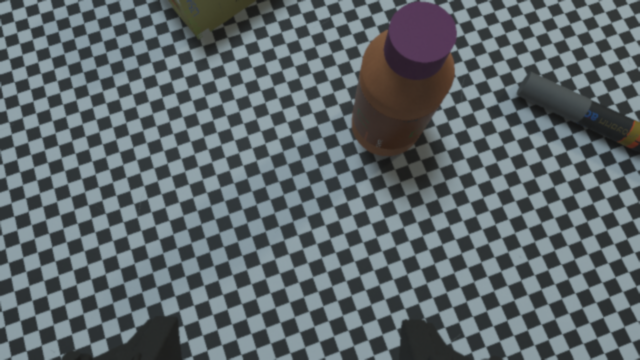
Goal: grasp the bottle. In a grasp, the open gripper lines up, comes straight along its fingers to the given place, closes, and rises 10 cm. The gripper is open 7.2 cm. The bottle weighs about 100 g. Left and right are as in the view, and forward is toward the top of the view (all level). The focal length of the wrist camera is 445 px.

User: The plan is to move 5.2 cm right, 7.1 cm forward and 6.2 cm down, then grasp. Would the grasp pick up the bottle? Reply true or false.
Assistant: false
